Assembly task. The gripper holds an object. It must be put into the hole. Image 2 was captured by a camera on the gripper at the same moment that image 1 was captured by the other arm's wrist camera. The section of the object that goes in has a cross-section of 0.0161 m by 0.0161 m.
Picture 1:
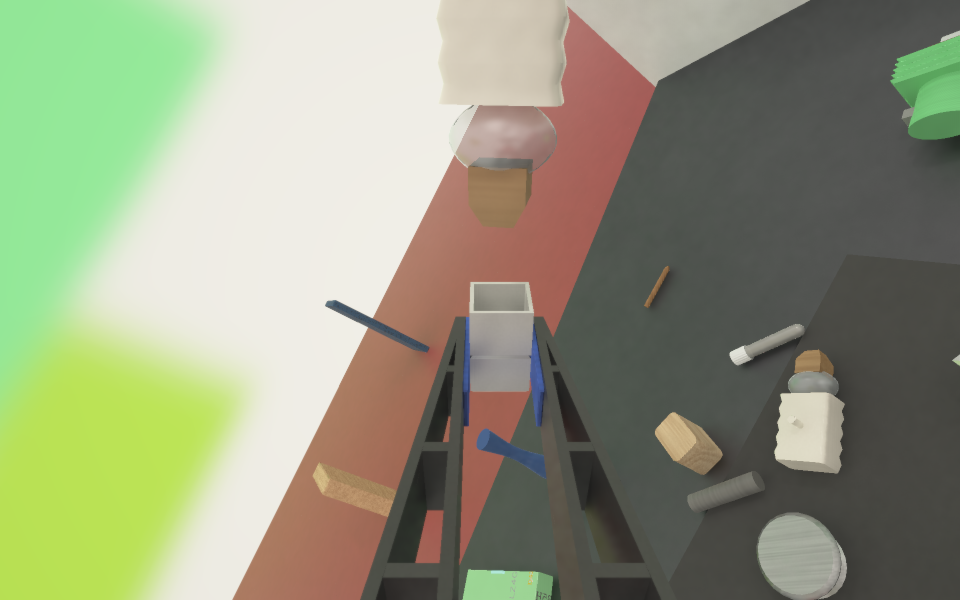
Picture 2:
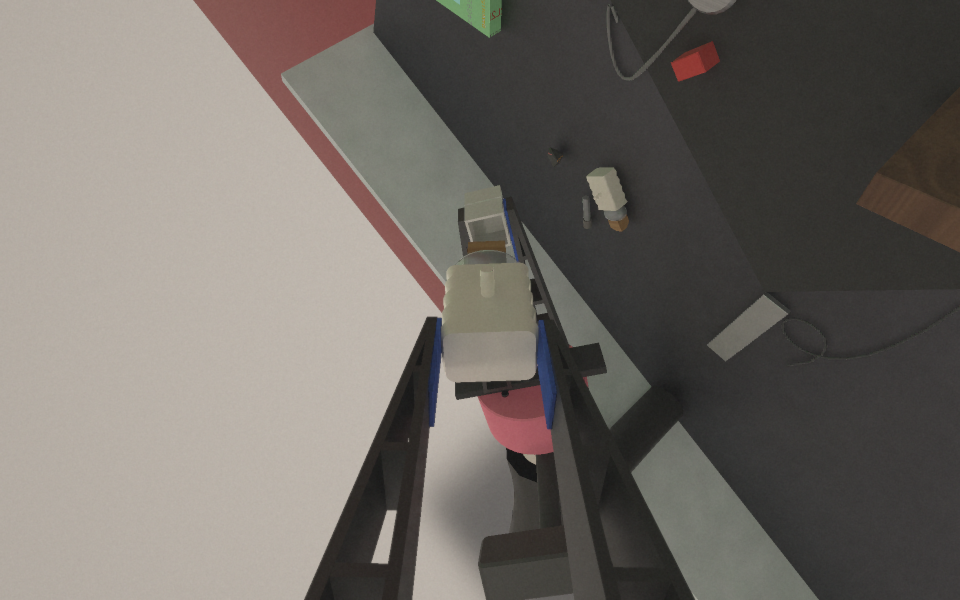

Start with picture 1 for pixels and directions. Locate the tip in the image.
(500, 223)

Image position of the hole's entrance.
(500, 296)

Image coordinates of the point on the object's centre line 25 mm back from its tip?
(502, 136)

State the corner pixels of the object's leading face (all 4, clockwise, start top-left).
(488, 218), (517, 220), (513, 228), (482, 226)

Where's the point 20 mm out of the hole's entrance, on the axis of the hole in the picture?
(501, 237)

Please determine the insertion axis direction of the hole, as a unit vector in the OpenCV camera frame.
[0.00, 0.86, 0.51]

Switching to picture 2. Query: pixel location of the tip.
(486, 250)

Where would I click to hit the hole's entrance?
(488, 233)

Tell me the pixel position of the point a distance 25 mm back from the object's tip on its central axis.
(487, 277)

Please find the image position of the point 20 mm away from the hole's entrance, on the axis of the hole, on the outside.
(489, 255)

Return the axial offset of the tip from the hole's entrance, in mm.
23

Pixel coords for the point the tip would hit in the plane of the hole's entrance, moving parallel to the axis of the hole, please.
(485, 225)

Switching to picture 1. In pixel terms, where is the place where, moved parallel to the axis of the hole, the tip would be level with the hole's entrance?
(499, 289)

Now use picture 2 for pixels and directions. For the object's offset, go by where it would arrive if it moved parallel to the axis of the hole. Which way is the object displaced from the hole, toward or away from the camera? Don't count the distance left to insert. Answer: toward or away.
toward

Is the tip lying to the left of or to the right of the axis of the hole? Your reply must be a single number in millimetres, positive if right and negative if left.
-1

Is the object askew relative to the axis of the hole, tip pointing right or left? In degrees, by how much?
1° right

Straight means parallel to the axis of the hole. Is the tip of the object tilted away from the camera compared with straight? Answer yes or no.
yes

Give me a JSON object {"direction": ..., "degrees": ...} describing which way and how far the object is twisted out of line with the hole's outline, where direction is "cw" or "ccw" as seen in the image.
{"direction": "cw", "degrees": 11}

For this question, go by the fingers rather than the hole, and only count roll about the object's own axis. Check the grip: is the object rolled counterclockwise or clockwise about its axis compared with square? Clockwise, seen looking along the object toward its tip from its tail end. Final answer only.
Counterclockwise

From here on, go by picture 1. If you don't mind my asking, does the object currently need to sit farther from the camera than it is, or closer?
closer

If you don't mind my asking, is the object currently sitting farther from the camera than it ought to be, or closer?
farther
